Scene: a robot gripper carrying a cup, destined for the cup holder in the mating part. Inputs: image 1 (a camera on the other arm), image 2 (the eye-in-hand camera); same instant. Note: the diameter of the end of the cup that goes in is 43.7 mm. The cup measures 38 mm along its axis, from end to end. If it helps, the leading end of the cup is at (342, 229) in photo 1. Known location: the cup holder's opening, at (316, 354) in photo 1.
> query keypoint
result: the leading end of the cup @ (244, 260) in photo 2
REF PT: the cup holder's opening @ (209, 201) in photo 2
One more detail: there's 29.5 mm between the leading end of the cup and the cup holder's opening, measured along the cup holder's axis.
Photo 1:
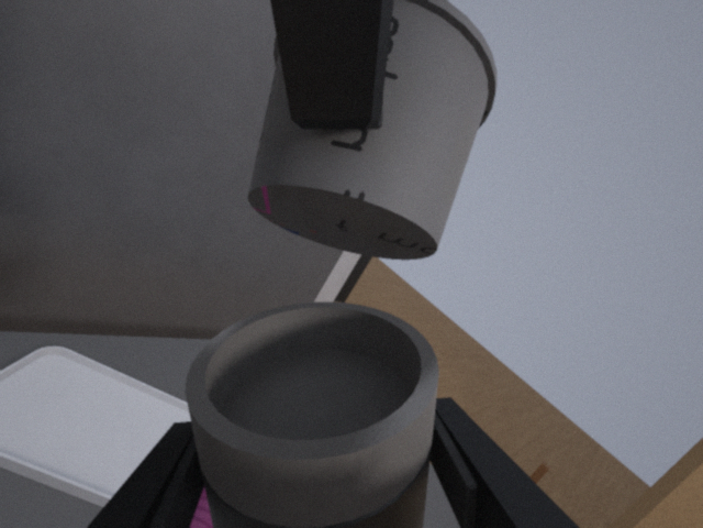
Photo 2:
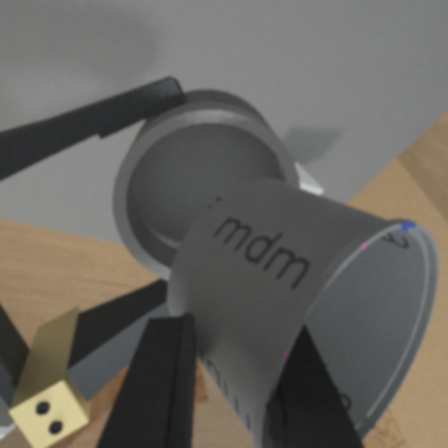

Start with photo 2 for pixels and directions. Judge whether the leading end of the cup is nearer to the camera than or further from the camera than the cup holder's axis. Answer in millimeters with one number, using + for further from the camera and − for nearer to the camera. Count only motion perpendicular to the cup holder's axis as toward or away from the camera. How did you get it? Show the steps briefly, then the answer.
Photo 2: leading end at (244, 260), cup holder at (209, 201)
Photo 1: leading end at (342, 229), cup holder at (316, 354)
Let g be the gap along the axis, d the offset away from photo 2's camera, and s the offset to the right in photo 2
s ≈ 7.0 mm
In photo 2 it looks 15.3 mm out along the axis: 0.37 g + 0.93 d - 0.06 s = 15.3
In photo 1 it looks 27.3 mm out along the axis: 0.82 g - 0.16 d + 0.55 s = 27.3
Solving: g = 29.6 mm, d = 5.1 mm
Final answer: 5.1
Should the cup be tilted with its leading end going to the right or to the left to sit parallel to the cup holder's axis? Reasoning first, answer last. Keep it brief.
Leading end at (244, 260)
30 mm back along its center line: (334, 328)
If it were straight, that would be at (260, 337)
The difference has a component of 78.6 px to the right
At about 5.01 px/mm, that's 78.6 / 5.01 = 15.7 mm
Its rear end leans asin(15.7 / 30) = 32° that way, so its leading end points to the left
Final answer: right
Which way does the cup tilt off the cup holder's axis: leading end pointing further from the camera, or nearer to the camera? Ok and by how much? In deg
12 deg nearer
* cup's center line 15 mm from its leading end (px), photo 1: (358, 171)
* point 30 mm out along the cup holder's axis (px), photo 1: (311, 234)
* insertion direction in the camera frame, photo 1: [0.00, 0.94, 0.34]
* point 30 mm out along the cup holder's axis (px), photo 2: (213, 246)
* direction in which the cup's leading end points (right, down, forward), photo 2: [-0.67, -0.25, 0.70]
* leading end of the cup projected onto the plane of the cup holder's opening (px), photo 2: (234, 213)
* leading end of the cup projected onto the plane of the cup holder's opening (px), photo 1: (343, 340)
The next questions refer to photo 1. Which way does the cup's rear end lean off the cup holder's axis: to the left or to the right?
right
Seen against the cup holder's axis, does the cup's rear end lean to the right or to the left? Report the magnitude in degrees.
17 deg right
